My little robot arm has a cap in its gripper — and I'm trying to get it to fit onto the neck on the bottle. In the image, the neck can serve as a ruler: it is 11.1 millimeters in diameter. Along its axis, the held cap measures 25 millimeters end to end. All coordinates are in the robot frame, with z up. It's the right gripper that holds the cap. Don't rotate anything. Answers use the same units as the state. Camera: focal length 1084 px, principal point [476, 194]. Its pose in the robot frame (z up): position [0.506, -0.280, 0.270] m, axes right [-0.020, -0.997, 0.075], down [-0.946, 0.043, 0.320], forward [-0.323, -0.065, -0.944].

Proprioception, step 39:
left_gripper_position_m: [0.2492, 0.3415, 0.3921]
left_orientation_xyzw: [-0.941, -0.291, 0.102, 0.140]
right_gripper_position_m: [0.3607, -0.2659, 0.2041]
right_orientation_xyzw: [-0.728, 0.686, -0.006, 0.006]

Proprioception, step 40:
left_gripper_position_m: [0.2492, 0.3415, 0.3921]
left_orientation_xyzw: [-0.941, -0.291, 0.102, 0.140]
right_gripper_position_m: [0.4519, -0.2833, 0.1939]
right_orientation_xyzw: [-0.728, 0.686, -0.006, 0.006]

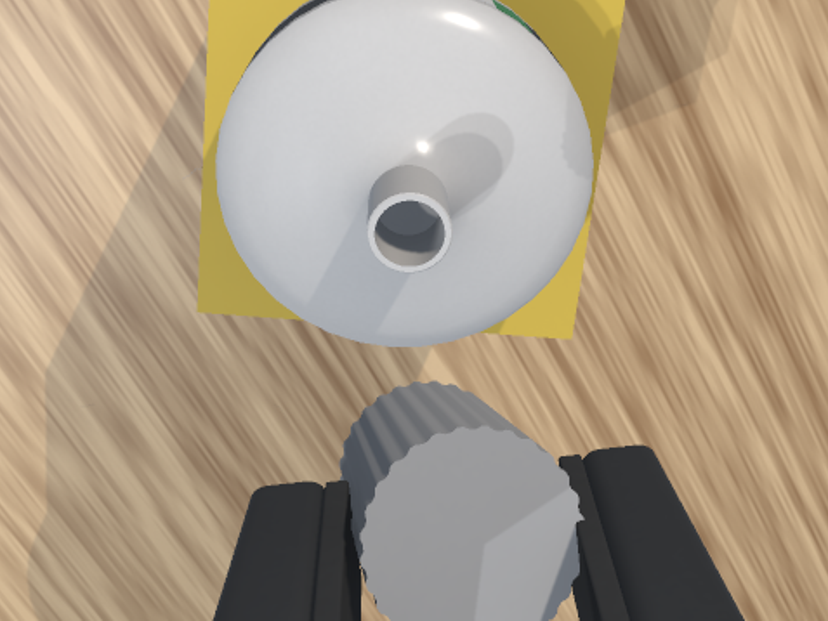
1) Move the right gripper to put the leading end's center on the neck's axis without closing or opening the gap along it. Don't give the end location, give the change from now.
[0.0084, 0.0005, 0.0000]
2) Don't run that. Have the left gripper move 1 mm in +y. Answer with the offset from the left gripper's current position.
[0.0000, 0.0010, 0.0000]
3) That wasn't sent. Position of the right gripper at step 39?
[0.3607, -0.2659, 0.2041]
